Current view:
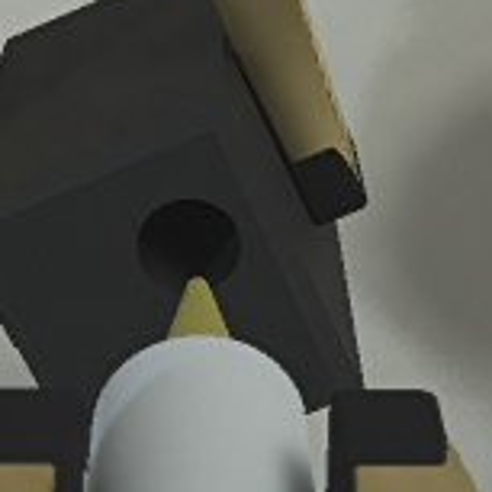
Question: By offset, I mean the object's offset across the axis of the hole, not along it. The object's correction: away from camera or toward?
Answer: Away from the camera.
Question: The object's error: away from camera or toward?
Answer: Toward the camera.
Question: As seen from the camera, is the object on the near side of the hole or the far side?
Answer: near
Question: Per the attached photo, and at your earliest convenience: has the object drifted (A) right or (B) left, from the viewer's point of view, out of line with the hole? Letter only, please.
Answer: A
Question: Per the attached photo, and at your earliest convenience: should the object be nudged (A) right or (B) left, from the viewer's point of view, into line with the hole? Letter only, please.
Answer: B
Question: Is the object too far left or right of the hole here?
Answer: right
